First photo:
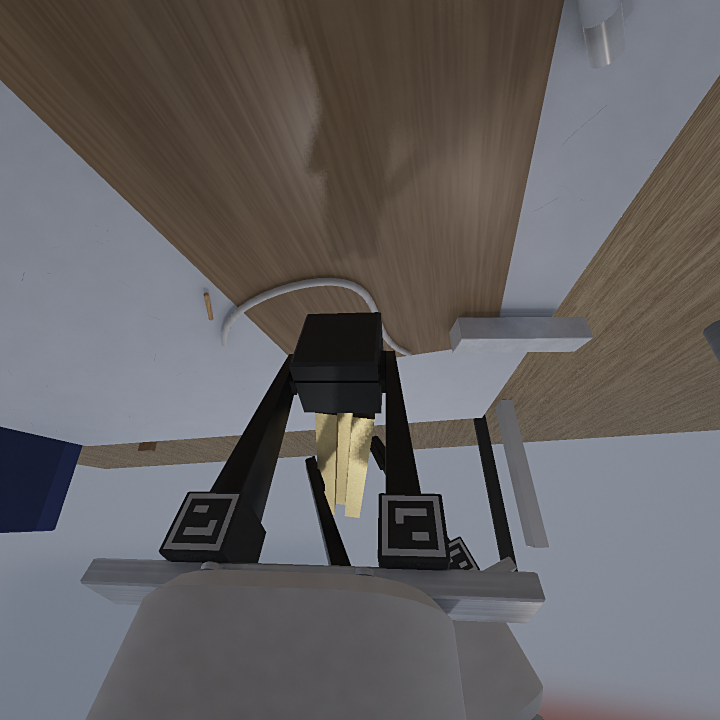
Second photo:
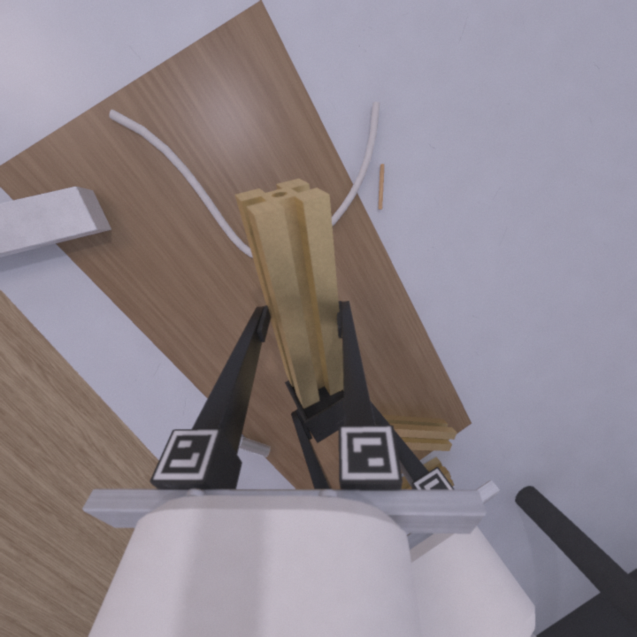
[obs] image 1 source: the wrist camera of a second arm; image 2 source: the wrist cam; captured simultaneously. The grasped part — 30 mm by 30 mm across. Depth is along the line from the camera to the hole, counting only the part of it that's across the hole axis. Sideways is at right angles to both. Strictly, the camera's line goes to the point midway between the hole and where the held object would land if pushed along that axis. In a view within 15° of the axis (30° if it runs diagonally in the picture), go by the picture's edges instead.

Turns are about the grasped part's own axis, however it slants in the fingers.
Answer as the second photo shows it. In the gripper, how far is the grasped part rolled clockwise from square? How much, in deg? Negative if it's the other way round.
-28.4
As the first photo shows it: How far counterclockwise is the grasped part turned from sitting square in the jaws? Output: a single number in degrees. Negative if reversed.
-28.4
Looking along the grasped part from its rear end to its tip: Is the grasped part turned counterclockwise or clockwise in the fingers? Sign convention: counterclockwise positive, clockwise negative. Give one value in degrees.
28.4
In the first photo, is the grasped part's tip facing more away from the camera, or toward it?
Toward
